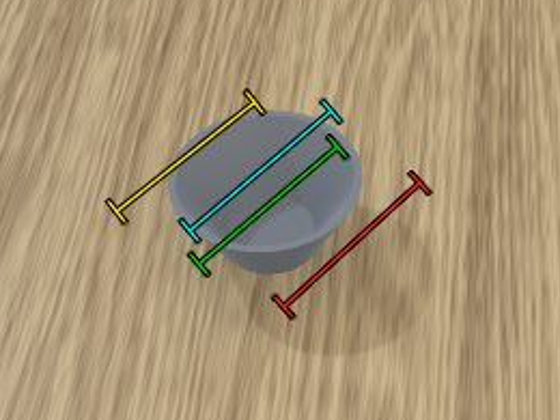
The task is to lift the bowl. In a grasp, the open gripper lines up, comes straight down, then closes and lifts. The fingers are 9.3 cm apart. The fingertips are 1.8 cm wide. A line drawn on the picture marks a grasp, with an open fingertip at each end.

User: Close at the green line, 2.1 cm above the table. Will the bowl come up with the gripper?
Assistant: Yes
